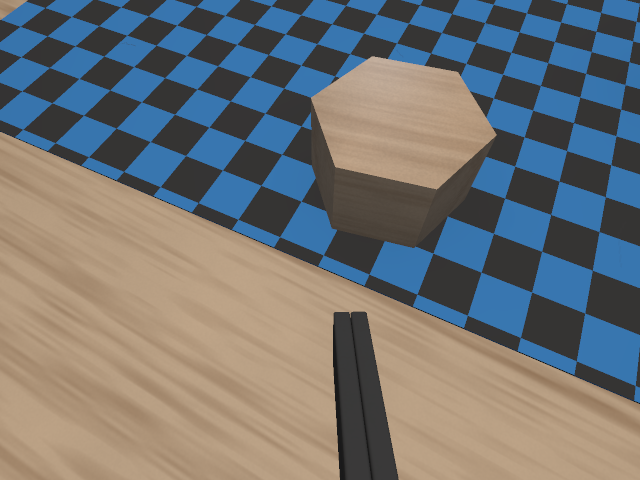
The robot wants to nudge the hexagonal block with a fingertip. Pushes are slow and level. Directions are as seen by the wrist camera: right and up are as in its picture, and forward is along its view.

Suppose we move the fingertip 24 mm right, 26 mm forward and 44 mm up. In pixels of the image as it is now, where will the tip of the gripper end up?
(411, 196)

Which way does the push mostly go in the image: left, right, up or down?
up

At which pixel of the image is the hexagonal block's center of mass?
(393, 152)

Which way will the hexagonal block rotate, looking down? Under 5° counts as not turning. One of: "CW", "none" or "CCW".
CCW
